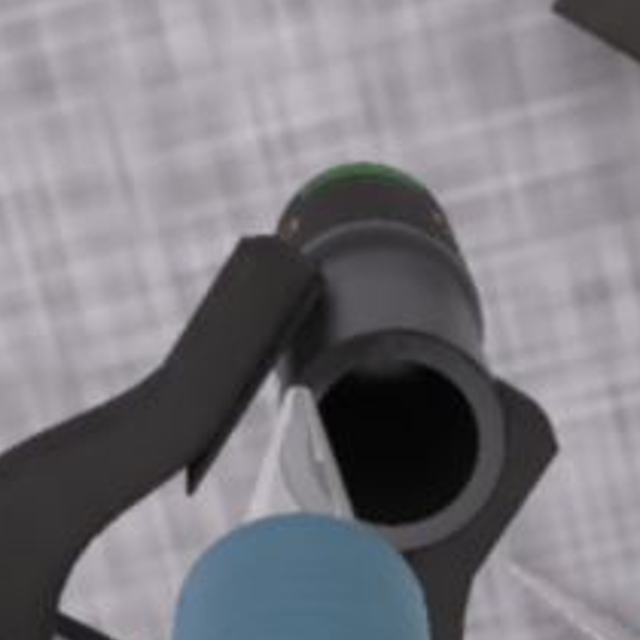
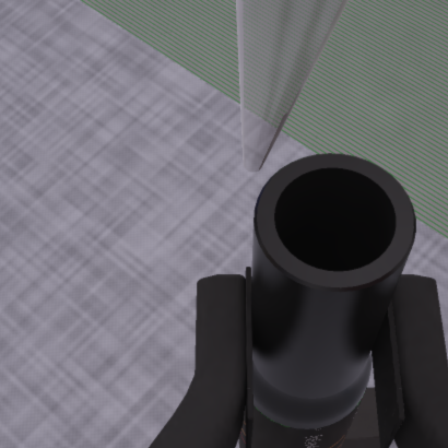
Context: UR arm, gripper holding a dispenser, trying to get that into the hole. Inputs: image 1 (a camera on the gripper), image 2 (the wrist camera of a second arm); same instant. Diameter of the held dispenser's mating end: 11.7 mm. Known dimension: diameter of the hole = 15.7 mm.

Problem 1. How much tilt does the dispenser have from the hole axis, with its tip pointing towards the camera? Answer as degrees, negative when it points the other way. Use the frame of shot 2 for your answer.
-7

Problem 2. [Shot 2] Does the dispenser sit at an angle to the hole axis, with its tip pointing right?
No

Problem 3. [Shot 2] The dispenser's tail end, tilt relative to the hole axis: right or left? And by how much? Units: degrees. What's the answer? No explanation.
Right, 6°

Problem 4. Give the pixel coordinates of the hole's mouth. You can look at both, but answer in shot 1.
[393, 443]

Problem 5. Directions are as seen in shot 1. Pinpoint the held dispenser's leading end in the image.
[298, 398]

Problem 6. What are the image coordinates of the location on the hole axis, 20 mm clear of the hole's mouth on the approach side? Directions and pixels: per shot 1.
[403, 505]

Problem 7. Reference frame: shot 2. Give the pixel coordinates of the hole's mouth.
[335, 217]

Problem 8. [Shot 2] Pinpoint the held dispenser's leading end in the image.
[252, 163]

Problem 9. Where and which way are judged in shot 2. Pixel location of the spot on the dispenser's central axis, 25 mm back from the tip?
[283, 24]

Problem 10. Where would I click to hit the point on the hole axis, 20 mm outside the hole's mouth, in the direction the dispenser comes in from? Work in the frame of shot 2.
[356, 116]

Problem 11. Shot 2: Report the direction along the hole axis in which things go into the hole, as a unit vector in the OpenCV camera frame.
[0.01, 0.42, 0.91]

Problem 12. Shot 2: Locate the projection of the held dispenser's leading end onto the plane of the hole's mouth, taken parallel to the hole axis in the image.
[251, 211]

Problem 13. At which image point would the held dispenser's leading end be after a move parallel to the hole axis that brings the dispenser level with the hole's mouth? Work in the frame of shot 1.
[298, 371]

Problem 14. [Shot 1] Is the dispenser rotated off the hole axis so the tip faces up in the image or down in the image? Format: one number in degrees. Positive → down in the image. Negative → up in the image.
-9

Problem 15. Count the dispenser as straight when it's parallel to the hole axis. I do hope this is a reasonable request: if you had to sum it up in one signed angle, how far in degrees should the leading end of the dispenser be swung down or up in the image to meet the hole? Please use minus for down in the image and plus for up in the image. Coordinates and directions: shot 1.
-9°

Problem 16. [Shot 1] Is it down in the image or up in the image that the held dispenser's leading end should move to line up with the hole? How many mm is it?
Down, 7 mm

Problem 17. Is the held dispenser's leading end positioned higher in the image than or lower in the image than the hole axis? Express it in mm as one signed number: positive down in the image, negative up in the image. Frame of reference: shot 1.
-7
